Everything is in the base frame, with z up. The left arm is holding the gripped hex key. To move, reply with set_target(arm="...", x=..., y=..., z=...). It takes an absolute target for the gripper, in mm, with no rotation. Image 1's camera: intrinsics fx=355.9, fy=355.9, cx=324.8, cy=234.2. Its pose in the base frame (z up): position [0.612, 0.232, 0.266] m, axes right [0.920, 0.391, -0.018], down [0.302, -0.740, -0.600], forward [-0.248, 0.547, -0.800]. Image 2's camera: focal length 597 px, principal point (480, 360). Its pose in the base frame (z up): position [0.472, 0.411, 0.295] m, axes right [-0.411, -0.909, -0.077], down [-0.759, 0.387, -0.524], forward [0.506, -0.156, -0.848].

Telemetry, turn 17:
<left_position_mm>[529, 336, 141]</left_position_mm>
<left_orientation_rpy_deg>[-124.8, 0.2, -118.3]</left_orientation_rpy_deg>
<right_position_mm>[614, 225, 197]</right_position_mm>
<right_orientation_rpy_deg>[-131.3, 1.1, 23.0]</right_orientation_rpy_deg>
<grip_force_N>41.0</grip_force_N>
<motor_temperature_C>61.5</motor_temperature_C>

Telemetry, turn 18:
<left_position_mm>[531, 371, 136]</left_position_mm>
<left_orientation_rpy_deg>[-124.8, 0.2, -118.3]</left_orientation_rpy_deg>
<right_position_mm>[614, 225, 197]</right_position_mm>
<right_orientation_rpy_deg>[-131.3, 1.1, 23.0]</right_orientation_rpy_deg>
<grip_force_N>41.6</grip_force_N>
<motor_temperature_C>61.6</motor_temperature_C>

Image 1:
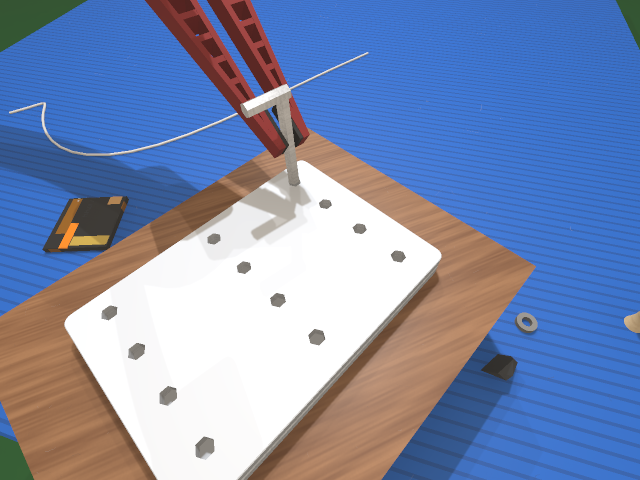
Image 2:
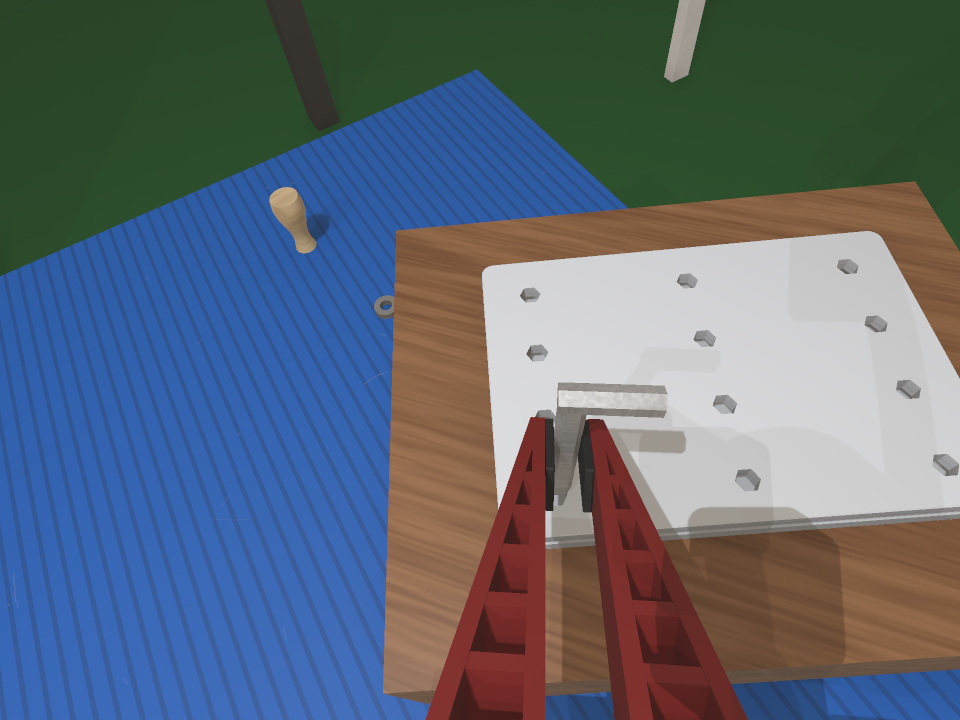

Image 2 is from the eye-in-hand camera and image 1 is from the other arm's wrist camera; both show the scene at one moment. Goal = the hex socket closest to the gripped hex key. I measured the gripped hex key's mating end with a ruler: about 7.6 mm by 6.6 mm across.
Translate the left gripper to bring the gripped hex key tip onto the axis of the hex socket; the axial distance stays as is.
set_target(arm="left", x=530, y=373, z=136)
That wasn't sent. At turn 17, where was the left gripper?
[529, 336, 141]
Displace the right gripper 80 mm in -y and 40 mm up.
set_target(arm="right", x=614, y=145, z=237)
